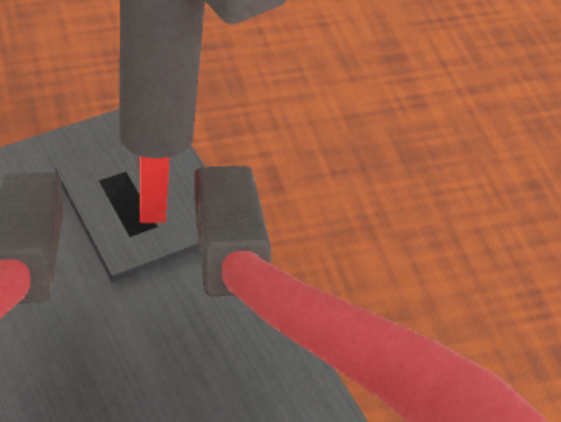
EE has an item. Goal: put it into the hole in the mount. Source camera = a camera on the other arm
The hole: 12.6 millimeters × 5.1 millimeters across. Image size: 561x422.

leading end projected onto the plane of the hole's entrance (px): [148, 271]
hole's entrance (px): [127, 203]
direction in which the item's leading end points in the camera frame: [-0.04, 0.64, 0.77]
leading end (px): [152, 192]
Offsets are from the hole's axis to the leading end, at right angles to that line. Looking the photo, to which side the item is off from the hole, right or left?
Right
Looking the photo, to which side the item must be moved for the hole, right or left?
Left
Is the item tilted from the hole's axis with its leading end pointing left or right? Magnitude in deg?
0 deg
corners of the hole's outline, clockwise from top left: [98, 180], [126, 171], [158, 227], [129, 237]
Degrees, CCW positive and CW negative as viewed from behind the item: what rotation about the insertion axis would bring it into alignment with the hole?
24°
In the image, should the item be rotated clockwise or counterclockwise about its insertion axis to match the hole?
counterclockwise
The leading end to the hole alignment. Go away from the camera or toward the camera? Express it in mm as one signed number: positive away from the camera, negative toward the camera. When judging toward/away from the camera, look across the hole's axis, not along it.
13.1
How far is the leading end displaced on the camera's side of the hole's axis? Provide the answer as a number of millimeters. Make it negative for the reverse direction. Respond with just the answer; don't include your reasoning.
13.1
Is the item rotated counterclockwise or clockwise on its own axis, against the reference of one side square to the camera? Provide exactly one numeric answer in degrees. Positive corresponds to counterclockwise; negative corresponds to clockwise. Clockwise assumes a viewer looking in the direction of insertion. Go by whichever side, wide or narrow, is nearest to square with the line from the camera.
3
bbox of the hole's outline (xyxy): [98, 171, 158, 237]
